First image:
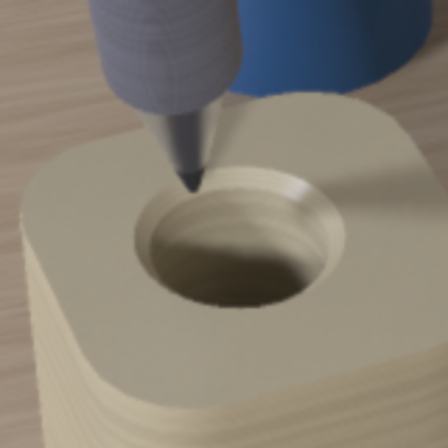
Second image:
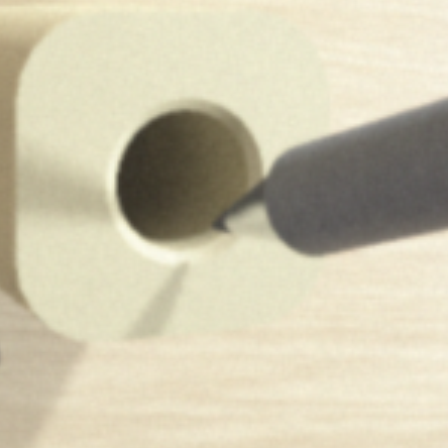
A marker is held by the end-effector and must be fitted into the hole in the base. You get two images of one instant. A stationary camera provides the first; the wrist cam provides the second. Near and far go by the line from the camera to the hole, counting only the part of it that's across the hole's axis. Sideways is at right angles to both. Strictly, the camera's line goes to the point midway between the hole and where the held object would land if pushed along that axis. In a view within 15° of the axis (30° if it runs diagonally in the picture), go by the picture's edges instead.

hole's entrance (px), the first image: (239, 235)
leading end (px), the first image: (193, 187)
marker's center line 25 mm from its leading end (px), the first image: (168, 31)
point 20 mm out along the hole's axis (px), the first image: (237, 67)
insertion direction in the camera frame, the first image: [0.02, 0.62, 0.79]
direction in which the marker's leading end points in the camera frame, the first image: [0.08, 0.36, 0.93]
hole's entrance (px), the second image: (187, 181)
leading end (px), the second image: (216, 225)
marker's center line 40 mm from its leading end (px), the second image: (410, 174)
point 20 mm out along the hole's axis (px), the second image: (248, 201)
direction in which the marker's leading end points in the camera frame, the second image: [-0.56, 0.25, 0.79]
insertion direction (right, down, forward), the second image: [-0.43, 0.00, 0.90]
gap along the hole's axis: 2.8 mm
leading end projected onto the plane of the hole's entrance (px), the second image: (208, 222)
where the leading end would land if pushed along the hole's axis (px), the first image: (194, 209)
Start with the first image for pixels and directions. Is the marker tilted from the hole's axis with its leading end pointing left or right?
right
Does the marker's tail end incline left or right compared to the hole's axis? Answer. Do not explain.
left
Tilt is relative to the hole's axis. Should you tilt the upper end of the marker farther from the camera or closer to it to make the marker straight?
farther
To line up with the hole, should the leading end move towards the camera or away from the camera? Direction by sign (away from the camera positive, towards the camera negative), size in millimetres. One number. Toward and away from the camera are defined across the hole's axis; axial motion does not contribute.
-4.0
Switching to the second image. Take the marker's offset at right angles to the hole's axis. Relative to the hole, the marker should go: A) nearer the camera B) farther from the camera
A
